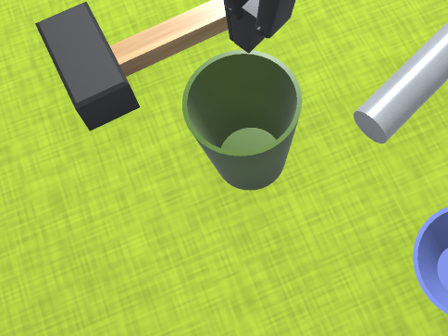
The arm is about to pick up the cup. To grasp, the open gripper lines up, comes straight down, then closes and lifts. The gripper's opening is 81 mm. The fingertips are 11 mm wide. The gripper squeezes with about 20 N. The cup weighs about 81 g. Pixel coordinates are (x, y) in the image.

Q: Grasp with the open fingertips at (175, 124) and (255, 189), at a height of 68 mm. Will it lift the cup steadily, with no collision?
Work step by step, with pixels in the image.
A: Way in: clear.
The fingers overlap it by 35 mm from their tips.
They meet a corner or a slope.
That's too steep for friction to hold.
Answer: No.
